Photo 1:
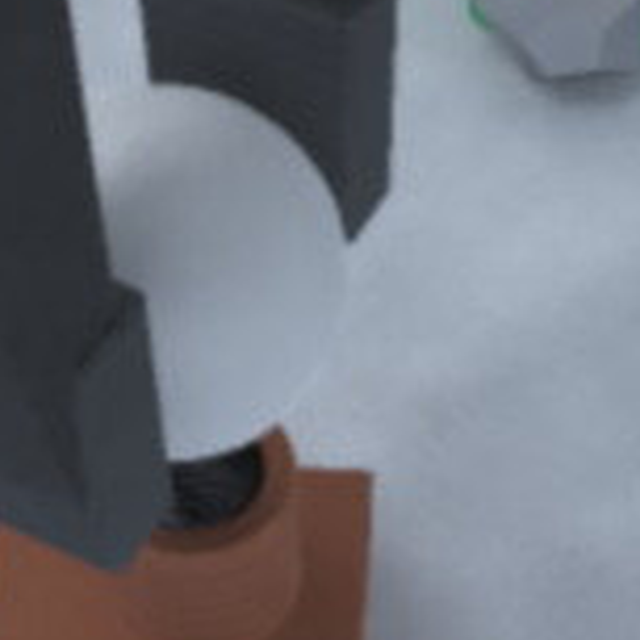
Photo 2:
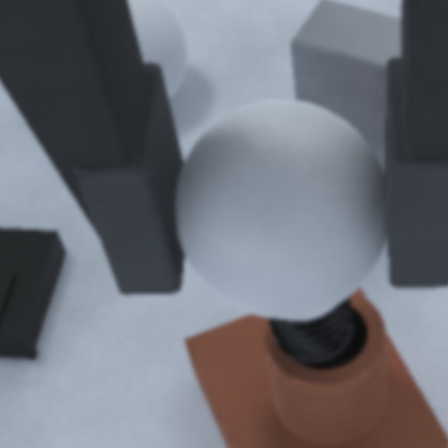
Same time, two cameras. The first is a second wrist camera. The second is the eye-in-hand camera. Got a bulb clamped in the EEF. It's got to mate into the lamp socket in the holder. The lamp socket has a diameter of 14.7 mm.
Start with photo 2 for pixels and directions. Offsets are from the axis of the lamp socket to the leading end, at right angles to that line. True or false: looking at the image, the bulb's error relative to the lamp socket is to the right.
False
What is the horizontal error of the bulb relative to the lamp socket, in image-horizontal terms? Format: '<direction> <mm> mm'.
left 1.8 mm
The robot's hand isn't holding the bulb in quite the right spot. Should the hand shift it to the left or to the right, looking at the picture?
It should shift it to the right.
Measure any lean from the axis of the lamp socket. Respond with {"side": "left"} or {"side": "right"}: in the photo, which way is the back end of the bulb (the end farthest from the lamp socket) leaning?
{"side": "left"}
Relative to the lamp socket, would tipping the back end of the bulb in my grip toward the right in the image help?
Yes
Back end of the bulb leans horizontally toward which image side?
Left
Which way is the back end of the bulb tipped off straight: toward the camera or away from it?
The back end is tipped toward the camera.
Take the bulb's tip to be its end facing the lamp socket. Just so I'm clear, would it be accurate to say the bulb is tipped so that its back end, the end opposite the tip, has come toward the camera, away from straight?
Yes
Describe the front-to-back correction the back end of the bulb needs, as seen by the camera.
Leaning away from the camera
